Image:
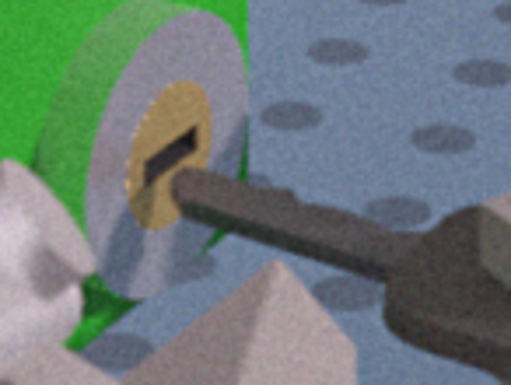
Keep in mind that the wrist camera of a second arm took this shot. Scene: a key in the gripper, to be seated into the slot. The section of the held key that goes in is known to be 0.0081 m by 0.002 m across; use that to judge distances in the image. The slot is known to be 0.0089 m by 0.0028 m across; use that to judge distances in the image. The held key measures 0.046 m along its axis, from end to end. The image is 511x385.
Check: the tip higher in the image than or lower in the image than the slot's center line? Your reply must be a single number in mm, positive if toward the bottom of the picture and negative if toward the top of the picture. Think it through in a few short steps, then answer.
Tip at [177, 180], slot at [170, 155]
Gap along the axis ≈ 2.5 mm
Pushed straight in, it lands at [153, 173]
Its miss has a component of 22.1 px toward the bottom of the picture
Scale that way ≈ 11.13 px/mm
Offset = 22.1 / 11.13 = 2.0 mm
So: 2.0
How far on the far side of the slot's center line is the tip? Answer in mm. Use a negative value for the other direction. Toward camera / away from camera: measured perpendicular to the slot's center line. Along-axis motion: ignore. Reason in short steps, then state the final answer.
Tip at [177, 180], slot at [170, 155]
Gap along the axis ≈ 2.5 mm
Pushed straight in, it lands at [153, 173]
Its miss has a component of 10.7 px nearer to the camera
Scale that way ≈ 5.48 px/mm
Offset = 10.7 / 5.48 = 2.0 mm
So: -2.0
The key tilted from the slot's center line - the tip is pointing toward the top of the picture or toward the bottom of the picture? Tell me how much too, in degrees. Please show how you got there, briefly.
Tip at [177, 180]
30 mm back along its center line: [479, 277]
If it were straight, that would be at [475, 267]
The difference has a component of 8.6 px toward the bottom of the picture
At about 11.84 px/mm, that's 8.6 / 11.84 = 0.7 mm
Its tail end leans asin(0.7 / 30) = 1° that way, so its tip points toward the top of the picture
So: Up, 1 degree
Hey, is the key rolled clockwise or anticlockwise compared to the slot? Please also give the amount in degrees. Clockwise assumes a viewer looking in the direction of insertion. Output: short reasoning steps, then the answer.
Across its tip, its midline runs from [176, 190] to [177, 170]
Matched to the slot, that would run from [176, 190] to [177, 170]
So it's rolled about 0°
So: 0 degrees
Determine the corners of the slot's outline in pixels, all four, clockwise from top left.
[142, 161], [196, 122], [196, 150], [143, 189]
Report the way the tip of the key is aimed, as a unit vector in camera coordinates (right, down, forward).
[-0.88, -0.26, 0.41]
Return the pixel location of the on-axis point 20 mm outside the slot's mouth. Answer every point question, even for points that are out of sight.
[362, 210]
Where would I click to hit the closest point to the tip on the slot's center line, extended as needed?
[193, 162]
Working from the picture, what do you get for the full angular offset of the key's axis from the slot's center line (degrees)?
3 degrees
